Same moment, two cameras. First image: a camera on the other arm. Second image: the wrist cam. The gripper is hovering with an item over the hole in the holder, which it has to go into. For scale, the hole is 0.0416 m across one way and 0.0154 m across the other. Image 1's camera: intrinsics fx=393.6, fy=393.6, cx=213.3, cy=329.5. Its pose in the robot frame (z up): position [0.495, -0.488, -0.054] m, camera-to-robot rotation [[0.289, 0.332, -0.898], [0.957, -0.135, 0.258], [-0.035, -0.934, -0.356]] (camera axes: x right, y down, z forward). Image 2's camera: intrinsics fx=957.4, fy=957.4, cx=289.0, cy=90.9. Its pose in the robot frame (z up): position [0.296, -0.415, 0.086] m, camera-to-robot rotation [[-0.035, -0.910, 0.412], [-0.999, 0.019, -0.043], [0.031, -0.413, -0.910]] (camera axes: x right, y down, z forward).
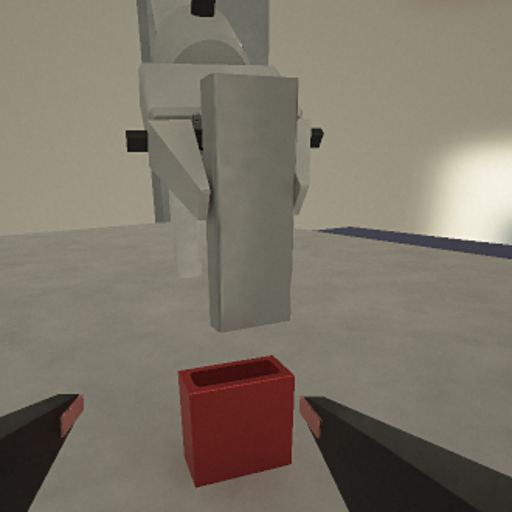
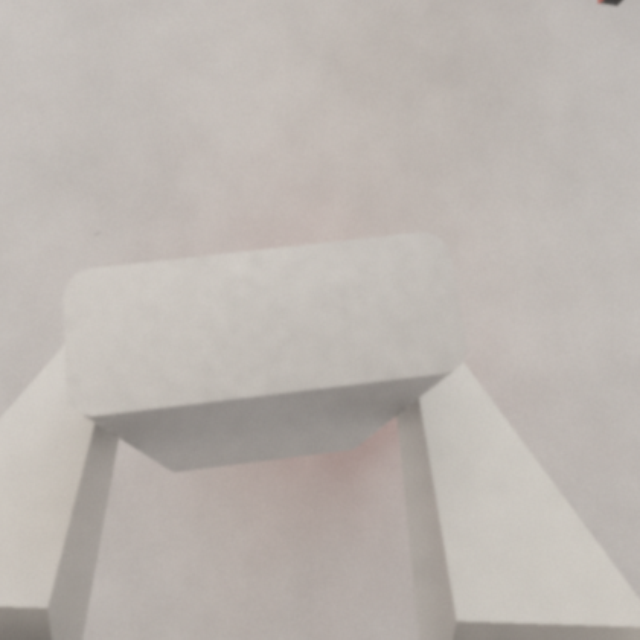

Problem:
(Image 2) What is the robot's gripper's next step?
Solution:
Twist the item 5° clockwise, as seen from its top. Move the item 16.0 mm right and 22.7 mm toward the top of the picture. Then slide it straight in.
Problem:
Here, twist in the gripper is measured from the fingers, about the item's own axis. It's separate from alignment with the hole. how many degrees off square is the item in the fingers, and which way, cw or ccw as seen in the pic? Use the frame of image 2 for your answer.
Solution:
9° ccw
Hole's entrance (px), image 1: [235, 372]
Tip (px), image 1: [250, 322]
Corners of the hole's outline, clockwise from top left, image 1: [188, 372], [268, 359], [282, 372], [196, 387]
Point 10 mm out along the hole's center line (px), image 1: [234, 353]
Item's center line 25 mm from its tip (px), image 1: [250, 274]
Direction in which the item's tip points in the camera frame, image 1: [0.04, 0.93, 0.36]
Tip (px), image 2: [260, 422]
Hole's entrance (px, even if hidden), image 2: [330, 326]
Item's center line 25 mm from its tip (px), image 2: [261, 409]
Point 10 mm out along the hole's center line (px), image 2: [333, 318]
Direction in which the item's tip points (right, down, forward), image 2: [-0.03, 0.41, 0.91]
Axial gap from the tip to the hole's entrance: 15.8 mm
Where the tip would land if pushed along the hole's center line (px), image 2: [260, 429]
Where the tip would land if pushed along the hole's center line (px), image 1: [250, 349]
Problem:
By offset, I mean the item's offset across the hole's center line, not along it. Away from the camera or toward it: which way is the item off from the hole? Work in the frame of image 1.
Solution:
away
